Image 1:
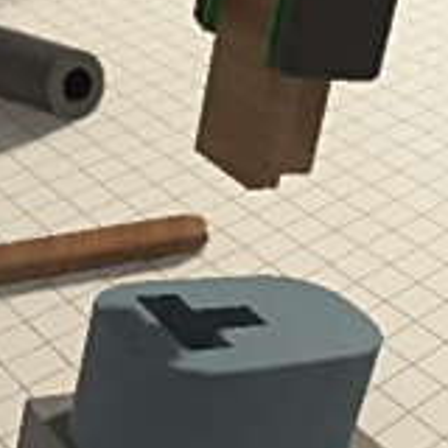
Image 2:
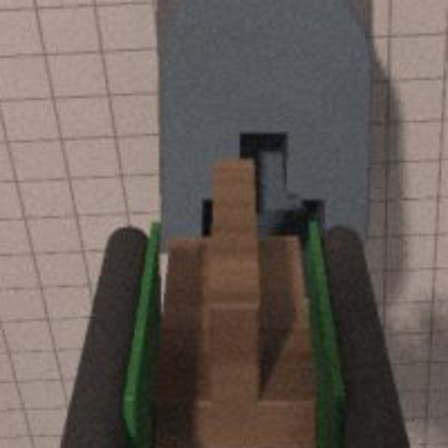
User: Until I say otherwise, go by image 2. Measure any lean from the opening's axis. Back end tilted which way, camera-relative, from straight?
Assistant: Away from the camera.
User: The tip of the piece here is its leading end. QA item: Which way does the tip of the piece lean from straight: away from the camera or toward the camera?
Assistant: The tip leans 2.7° toward the camera.
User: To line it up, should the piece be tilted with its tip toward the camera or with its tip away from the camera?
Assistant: Tilt it 2.7° with its tip away from the camera.
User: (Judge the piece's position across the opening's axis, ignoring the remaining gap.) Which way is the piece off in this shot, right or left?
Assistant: It's off to the left.
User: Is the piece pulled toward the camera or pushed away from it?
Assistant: pulled
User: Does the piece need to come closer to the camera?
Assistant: No.
